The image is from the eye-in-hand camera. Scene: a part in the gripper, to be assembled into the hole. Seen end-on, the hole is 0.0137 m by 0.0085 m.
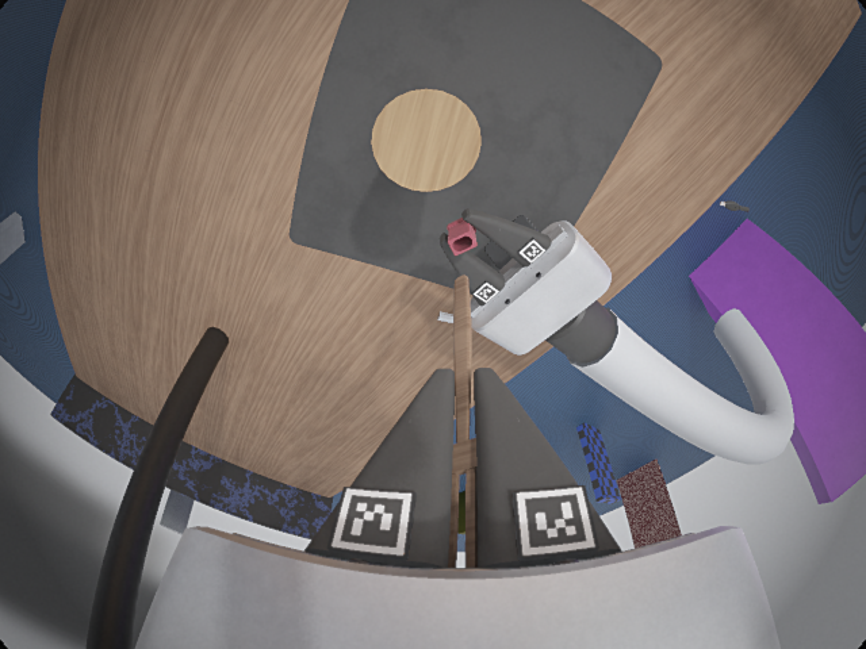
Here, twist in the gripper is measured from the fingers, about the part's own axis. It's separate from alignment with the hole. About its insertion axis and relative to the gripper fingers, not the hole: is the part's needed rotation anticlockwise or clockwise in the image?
clockwise
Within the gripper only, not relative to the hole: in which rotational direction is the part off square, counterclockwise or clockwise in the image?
Counterclockwise
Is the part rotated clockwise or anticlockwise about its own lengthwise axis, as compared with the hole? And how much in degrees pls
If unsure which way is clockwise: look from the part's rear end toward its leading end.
Anticlockwise, 1°
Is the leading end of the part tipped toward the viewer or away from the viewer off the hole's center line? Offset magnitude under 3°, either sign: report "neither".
neither
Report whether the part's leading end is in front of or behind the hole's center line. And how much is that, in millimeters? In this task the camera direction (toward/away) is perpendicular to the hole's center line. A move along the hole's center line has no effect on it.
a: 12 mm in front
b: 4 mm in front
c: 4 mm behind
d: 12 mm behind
d
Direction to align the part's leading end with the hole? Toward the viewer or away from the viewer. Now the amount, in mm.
Toward, 12 mm
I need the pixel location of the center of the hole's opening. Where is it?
(462, 243)
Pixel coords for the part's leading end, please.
(461, 277)
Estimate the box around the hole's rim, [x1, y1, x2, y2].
[452, 236, 472, 251]
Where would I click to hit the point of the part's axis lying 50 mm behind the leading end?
(462, 320)
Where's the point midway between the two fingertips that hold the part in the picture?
(464, 381)
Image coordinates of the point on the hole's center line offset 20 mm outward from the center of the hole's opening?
(462, 253)
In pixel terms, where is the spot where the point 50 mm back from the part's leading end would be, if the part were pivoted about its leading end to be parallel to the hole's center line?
(462, 320)
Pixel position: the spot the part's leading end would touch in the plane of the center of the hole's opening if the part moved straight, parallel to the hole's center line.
(460, 260)
